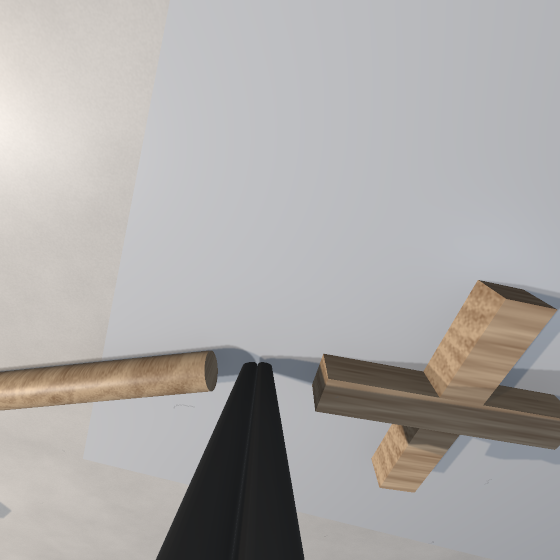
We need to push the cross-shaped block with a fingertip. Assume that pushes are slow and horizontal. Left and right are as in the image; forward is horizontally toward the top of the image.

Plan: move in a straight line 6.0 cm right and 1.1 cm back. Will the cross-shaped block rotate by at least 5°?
No.

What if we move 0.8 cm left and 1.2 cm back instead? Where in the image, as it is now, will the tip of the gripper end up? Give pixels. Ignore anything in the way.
(241, 386)
